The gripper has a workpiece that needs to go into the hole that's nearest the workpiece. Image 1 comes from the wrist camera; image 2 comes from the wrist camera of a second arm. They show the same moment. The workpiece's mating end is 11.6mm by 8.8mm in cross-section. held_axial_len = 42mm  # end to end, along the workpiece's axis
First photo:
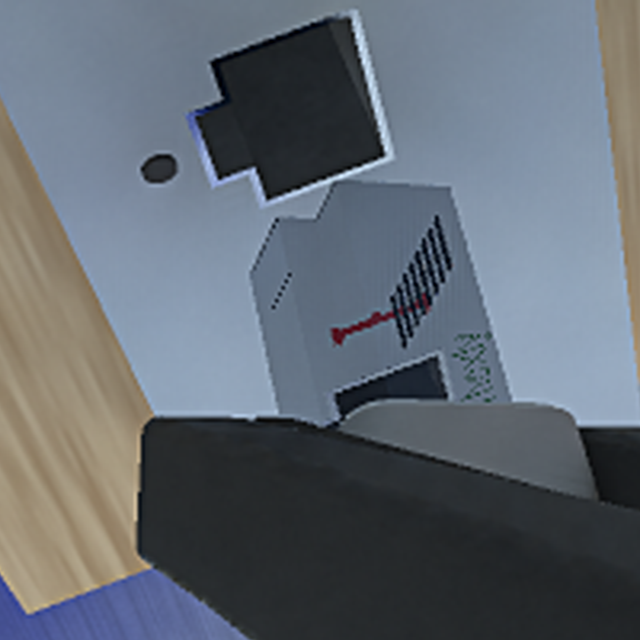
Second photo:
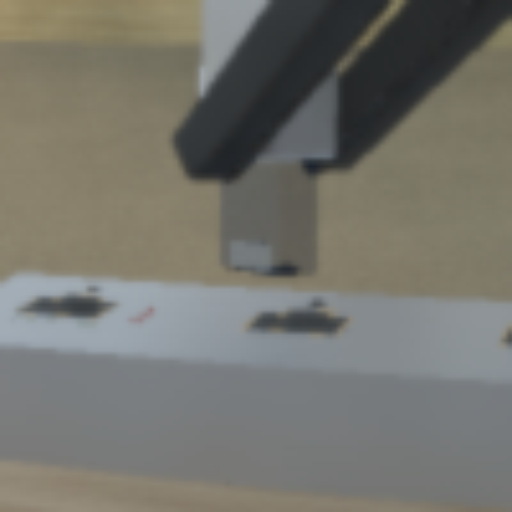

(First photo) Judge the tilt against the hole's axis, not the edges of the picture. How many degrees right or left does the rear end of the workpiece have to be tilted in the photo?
6.7° right.

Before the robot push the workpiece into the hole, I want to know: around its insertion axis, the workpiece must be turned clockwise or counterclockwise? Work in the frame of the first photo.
Counterclockwise

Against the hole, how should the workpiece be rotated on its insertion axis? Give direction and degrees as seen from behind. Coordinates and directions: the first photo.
Anticlockwise 29.1°

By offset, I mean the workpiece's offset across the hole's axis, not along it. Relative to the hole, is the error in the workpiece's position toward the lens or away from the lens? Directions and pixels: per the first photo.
Away from the lens

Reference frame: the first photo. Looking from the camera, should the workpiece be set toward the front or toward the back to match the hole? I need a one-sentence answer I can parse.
It should be set toward the front.
